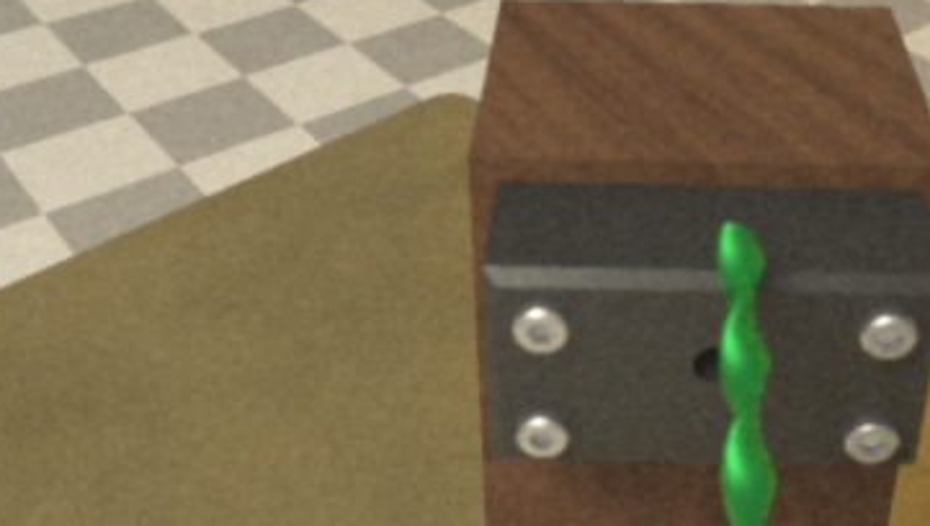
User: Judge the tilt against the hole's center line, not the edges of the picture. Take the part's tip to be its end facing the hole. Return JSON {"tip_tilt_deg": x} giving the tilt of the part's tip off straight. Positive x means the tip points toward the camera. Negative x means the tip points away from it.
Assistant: {"tip_tilt_deg": 16}
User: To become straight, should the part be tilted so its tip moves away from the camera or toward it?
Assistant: It should be tilted so its tip moves away from the camera.
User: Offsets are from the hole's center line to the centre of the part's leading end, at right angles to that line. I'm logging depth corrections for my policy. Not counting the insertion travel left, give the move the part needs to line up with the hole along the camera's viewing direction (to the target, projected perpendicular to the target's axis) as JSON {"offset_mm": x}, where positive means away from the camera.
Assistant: {"offset_mm": 16.1}
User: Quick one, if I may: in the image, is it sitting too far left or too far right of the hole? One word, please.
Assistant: right
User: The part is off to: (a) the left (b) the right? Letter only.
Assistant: b
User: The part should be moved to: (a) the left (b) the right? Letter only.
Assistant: a
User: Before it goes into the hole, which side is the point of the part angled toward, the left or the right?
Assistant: It's angled toward the right.
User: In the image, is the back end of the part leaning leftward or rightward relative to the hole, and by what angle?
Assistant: Leftward, 3°
